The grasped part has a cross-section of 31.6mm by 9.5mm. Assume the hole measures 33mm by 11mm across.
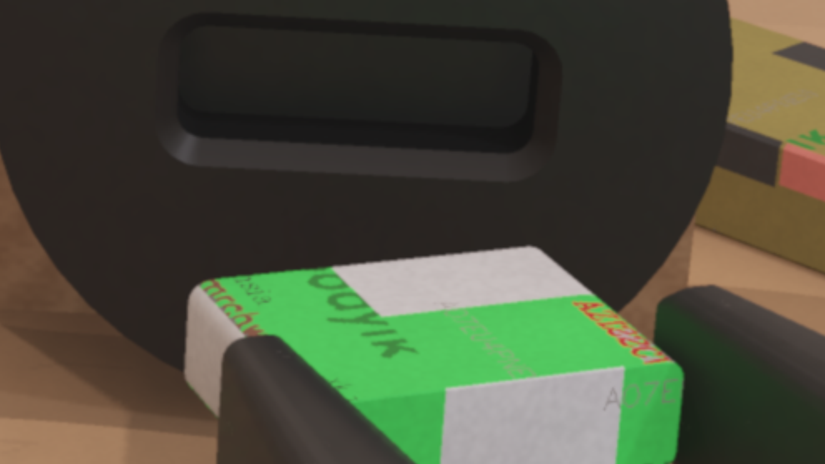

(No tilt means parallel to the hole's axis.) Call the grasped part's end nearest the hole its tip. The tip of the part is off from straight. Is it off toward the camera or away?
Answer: toward

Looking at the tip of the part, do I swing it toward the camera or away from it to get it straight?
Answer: Away

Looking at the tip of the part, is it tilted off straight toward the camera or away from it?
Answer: Toward

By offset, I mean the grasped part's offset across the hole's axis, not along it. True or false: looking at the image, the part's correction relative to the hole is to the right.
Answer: True

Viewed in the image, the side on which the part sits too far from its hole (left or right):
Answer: Left

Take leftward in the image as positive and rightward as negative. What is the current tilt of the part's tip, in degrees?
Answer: 21°

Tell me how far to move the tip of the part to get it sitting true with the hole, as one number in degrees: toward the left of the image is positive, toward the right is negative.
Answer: -21°

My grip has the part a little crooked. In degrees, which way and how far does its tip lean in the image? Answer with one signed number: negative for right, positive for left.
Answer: 21°

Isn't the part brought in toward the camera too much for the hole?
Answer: No

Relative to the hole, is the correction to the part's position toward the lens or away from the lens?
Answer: Toward the lens

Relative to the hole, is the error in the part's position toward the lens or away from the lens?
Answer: Away from the lens
